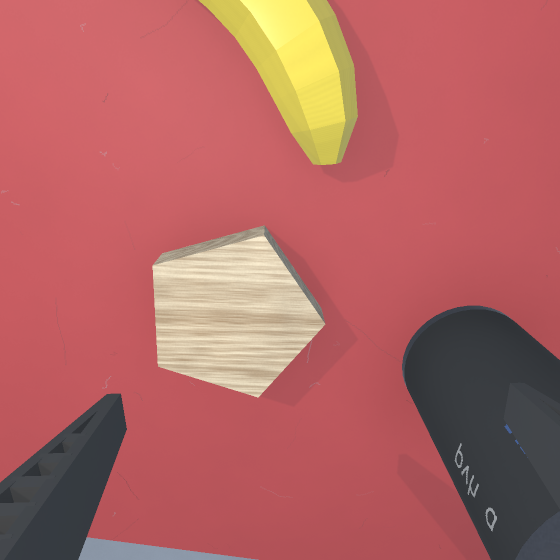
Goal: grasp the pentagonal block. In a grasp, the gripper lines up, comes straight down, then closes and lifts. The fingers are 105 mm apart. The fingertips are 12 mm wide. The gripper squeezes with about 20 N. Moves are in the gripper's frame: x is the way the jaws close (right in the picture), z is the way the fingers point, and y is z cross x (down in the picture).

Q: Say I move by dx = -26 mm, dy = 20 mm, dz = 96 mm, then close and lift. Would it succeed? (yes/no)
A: yes

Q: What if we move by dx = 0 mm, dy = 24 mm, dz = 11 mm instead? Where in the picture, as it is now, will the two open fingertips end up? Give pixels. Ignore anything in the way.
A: (145, 453) and (478, 444)

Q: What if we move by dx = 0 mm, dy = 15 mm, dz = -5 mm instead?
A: (125, 470) and (507, 459)
